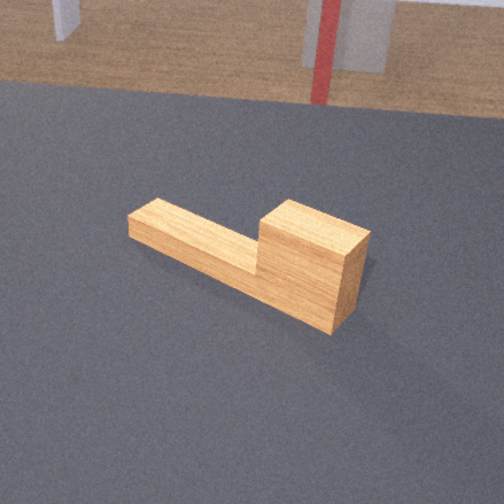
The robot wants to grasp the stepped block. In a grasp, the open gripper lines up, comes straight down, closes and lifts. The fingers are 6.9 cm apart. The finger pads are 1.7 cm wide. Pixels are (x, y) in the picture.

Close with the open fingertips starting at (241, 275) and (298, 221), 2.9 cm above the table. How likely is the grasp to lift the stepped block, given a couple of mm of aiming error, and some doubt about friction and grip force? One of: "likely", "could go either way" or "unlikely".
likely
